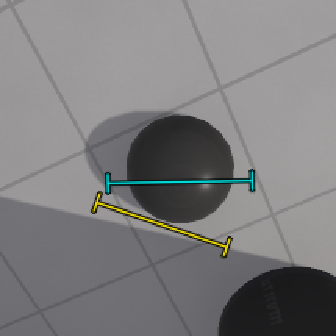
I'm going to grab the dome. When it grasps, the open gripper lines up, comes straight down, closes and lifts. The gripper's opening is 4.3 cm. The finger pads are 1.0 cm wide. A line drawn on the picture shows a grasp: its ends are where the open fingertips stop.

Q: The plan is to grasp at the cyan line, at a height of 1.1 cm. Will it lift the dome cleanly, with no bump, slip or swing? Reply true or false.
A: false
